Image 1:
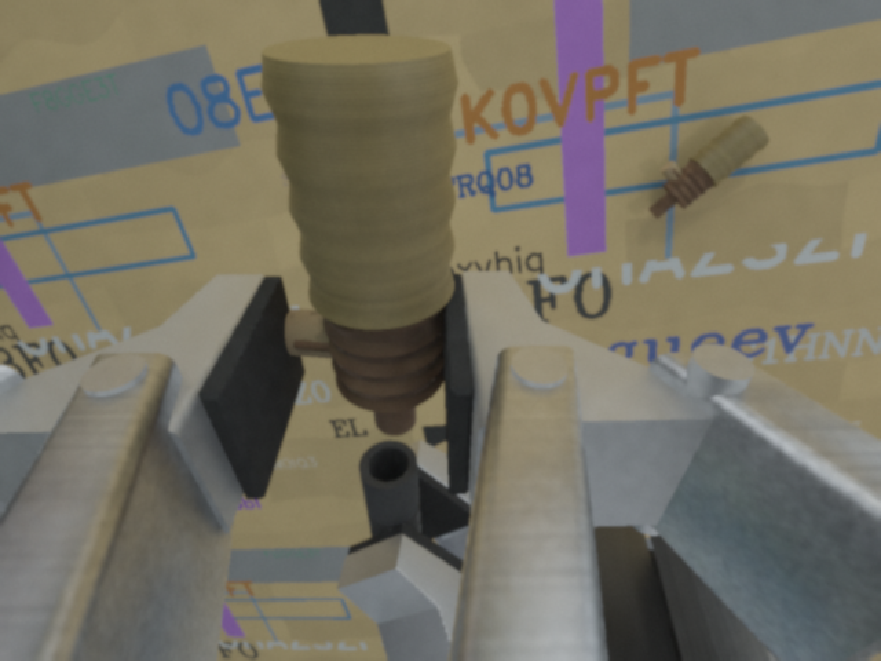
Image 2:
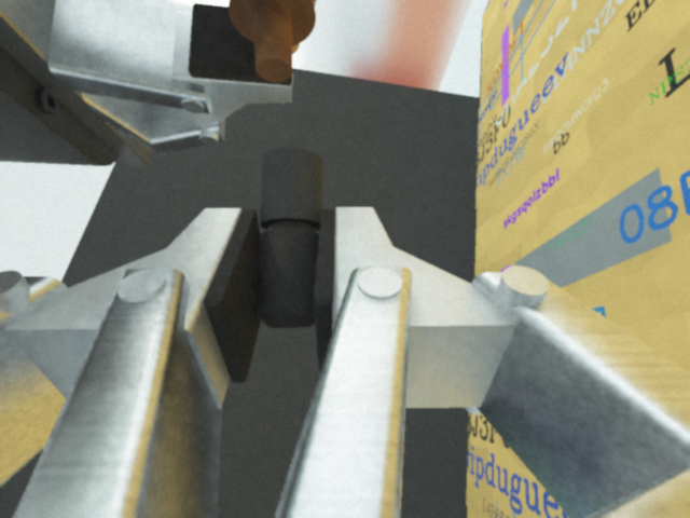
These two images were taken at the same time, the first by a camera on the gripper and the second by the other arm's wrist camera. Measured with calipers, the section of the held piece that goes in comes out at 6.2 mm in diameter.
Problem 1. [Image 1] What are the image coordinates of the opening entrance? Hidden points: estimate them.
[388, 463]

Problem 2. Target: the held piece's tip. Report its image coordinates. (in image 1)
[395, 419]

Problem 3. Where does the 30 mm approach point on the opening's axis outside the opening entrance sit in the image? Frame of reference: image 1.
[371, 325]

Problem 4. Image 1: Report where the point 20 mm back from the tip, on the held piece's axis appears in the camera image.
[385, 313]

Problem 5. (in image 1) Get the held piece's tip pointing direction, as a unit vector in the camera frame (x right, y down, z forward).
[0.00, 0.77, 0.64]

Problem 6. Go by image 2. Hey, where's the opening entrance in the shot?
[292, 161]

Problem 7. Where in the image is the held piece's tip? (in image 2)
[274, 71]

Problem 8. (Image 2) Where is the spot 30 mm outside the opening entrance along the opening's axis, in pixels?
[295, 7]

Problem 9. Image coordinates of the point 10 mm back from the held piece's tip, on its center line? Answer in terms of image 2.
[273, 18]

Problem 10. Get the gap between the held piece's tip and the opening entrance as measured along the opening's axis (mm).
14.9

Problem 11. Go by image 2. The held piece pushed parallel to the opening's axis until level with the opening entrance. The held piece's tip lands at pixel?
[272, 153]

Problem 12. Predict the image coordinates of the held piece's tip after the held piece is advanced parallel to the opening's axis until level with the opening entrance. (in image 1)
[401, 479]

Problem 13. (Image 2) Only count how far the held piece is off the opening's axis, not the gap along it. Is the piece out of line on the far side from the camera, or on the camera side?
On the camera side, 2.4 mm.

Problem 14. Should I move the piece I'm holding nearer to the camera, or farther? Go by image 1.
I should move it farther.

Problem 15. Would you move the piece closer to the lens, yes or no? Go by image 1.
No

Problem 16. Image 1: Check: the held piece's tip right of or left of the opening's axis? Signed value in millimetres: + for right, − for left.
2.0
